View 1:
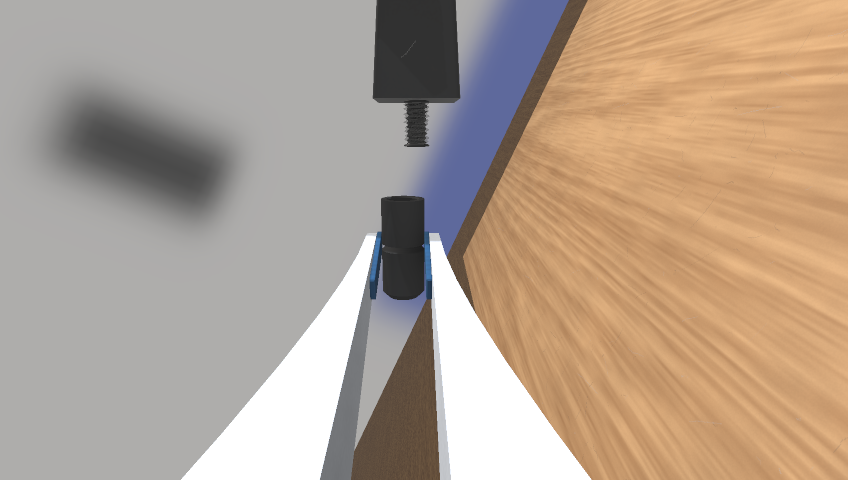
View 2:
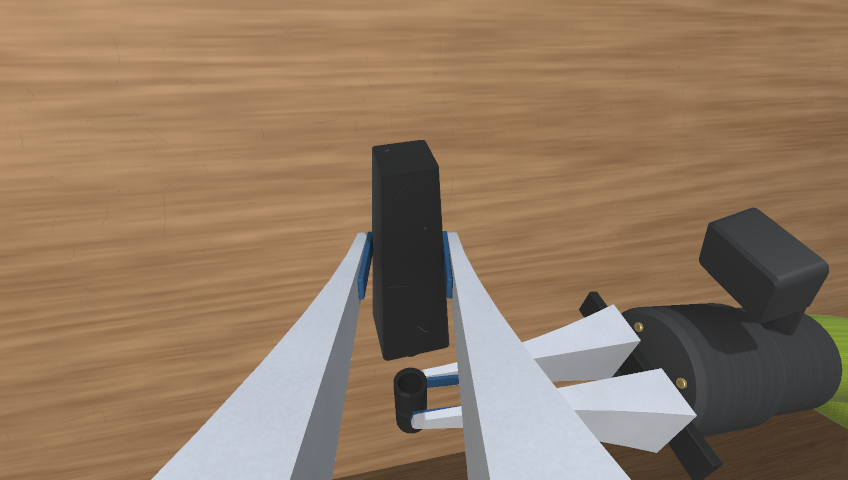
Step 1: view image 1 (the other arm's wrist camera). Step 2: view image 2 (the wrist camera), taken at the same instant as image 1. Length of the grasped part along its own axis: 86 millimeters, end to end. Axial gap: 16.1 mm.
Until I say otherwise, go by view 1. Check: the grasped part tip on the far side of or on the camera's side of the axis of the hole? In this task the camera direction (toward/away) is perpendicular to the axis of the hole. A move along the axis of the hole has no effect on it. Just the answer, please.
camera's side
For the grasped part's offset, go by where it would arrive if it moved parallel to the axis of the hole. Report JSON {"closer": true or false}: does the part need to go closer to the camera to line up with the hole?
{"closer": false}
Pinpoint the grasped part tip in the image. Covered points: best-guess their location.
(416, 146)
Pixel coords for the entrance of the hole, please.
(402, 198)
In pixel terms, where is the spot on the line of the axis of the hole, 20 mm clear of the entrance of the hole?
(401, 133)
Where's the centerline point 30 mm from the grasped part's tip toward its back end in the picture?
(416, 40)
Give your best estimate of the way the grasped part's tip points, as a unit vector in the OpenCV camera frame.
[0.00, 0.97, 0.24]
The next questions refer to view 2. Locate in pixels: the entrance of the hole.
(410, 382)
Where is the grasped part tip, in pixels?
(410, 348)
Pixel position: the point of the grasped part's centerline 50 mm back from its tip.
(407, 255)
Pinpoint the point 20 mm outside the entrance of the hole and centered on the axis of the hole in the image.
(409, 353)
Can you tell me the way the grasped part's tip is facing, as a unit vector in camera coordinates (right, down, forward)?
[0.00, 0.74, 0.67]
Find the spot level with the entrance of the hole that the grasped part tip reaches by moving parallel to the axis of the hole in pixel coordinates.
(411, 372)
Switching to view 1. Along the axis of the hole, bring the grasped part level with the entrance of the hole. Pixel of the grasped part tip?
(416, 199)
